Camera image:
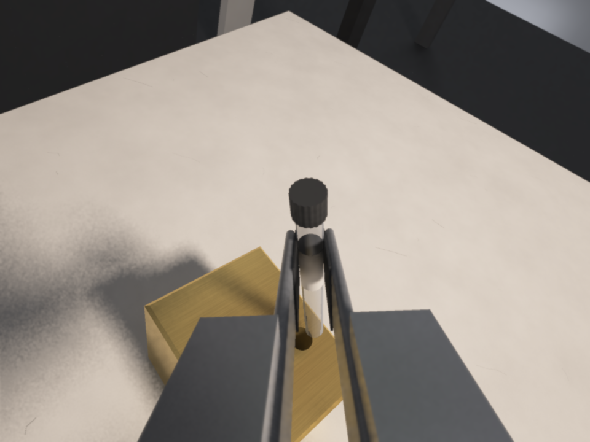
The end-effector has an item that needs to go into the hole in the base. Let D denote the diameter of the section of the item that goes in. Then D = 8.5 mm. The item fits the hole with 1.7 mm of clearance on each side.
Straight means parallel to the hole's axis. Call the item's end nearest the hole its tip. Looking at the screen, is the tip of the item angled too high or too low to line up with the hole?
Too high

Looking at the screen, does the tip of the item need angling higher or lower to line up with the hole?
Lower

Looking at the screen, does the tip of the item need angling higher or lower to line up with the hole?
Lower

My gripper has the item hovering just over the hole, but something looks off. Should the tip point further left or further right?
Further left.

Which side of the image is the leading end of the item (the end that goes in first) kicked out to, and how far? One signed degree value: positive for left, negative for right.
-19°

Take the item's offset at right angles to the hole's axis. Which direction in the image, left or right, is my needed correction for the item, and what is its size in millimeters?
Left, 3 mm

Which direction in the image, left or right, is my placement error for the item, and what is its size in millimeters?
Right, 3 mm

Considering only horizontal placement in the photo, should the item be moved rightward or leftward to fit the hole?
It should be moved leftward.
